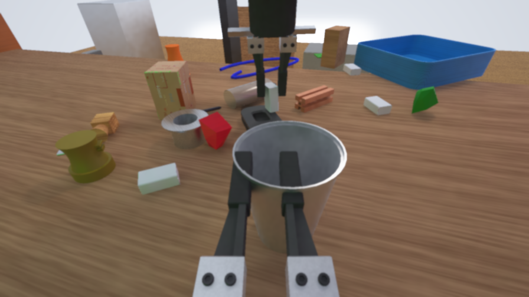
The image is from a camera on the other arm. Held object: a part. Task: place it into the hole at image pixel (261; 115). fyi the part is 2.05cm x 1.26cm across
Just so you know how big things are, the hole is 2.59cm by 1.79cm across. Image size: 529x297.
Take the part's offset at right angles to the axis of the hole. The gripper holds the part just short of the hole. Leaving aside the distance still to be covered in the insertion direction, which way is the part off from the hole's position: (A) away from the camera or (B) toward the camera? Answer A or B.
A
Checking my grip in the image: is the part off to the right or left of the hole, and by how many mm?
Right, 14 mm
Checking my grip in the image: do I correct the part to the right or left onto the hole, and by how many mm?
Left, 14 mm
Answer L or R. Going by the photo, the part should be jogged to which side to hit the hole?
L
